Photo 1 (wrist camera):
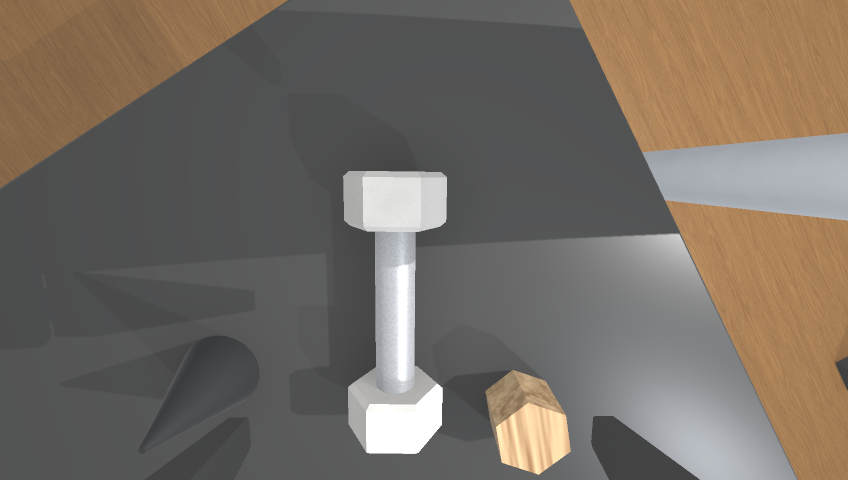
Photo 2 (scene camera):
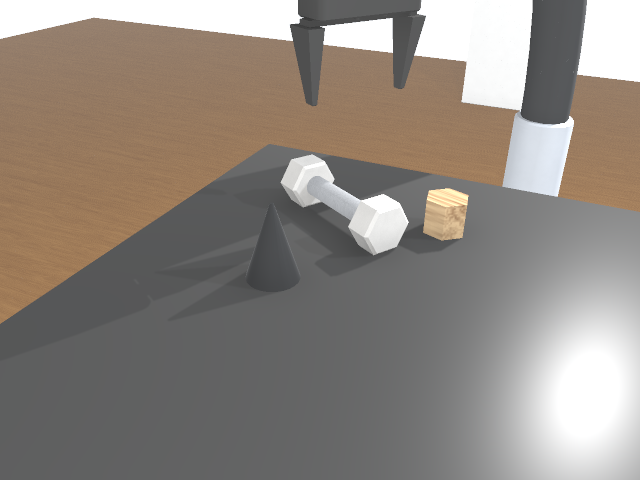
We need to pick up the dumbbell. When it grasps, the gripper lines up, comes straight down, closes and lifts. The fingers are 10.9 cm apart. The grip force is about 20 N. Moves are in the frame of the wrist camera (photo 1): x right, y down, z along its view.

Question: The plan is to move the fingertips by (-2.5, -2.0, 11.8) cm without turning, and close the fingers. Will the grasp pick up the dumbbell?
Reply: Yes

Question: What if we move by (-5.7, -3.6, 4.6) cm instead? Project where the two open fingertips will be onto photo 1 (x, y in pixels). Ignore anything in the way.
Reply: (165, 296) and (416, 296)

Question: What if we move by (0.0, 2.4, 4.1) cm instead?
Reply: (293, 440) and (550, 439)

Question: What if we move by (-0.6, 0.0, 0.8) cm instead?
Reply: (242, 419) and (563, 417)

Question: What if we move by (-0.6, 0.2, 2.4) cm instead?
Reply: (263, 405) and (550, 404)

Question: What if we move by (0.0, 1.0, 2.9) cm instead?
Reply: (282, 419) and (560, 418)

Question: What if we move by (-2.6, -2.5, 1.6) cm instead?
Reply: (197, 340) and (500, 339)

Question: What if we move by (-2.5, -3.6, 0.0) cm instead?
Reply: (170, 317) and (512, 317)
